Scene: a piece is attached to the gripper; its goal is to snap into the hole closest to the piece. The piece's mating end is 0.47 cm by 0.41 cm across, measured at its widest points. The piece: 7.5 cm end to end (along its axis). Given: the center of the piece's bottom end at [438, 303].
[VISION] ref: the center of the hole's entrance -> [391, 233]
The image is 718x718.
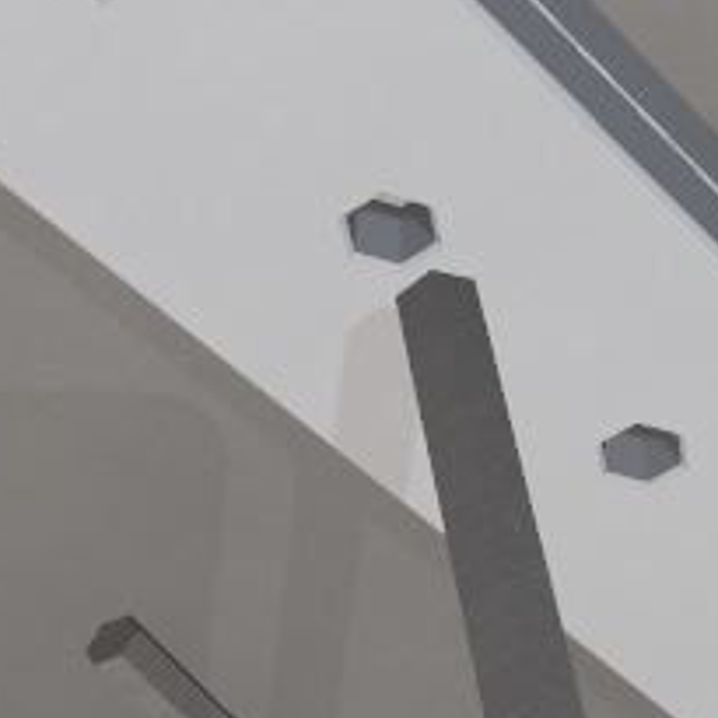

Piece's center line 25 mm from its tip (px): [518, 647]
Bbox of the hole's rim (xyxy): [346, 198, 435, 267]
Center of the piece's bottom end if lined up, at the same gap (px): [388, 371]
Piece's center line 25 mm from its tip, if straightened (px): [436, 700]
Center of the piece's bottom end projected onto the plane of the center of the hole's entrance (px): [438, 165]
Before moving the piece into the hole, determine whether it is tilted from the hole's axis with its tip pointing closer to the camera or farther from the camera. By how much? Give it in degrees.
Farther, 7°
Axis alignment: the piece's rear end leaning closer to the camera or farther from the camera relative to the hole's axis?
Closer
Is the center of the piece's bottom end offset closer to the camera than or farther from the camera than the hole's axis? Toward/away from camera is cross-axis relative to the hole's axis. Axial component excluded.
Closer
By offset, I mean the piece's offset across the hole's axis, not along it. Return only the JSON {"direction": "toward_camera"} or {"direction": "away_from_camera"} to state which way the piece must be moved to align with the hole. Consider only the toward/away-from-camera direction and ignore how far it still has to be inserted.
{"direction": "away_from_camera"}
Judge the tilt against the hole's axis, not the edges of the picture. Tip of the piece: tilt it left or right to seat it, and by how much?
Right by 8°
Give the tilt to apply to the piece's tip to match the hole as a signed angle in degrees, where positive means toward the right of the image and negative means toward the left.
+8°
